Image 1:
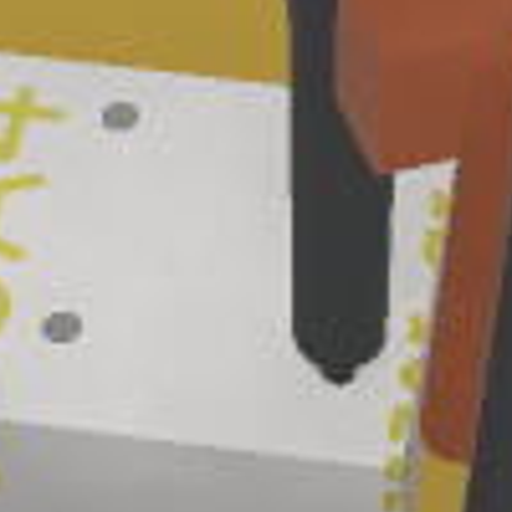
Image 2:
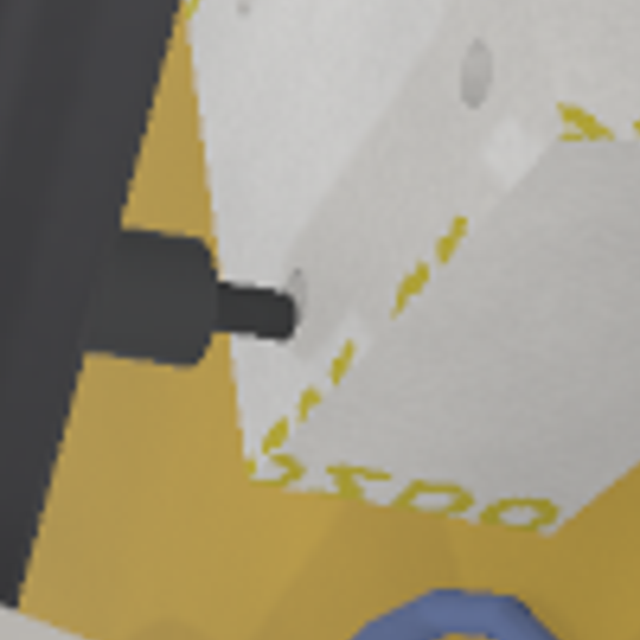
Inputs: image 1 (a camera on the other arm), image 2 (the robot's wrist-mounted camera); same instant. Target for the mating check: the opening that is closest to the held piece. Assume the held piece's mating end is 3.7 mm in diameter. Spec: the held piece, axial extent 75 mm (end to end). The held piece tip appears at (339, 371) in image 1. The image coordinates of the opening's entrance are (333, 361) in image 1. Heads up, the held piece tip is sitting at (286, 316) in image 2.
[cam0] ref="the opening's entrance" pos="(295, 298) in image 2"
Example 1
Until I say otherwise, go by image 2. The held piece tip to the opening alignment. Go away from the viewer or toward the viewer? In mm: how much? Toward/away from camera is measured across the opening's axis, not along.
0.7 mm toward

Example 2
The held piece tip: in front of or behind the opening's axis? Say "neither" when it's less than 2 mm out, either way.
neither

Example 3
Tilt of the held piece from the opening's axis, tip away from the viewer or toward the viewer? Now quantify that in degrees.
2 degrees away
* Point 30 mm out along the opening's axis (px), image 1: (324, 183)
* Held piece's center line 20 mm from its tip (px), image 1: (341, 255)
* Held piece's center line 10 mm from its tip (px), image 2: (155, 296)
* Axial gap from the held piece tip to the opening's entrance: 0.2 mm
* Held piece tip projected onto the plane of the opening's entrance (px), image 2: (289, 317)
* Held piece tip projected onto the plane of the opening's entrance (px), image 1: (339, 372)
